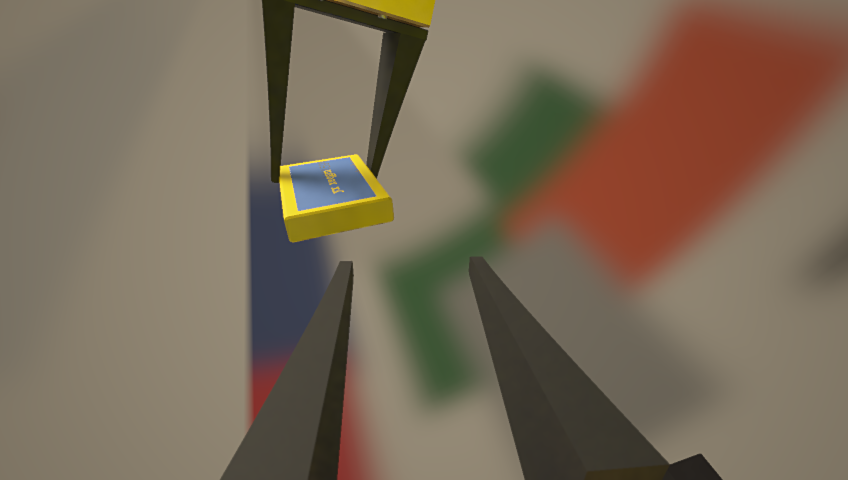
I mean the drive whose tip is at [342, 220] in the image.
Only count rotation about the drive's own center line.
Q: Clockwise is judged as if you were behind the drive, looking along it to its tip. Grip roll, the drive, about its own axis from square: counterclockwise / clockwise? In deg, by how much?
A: Clockwise, 17 degrees

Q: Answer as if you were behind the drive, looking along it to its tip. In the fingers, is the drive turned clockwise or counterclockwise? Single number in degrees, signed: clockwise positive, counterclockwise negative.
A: 17

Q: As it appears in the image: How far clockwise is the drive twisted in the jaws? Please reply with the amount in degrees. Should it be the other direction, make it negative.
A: -17
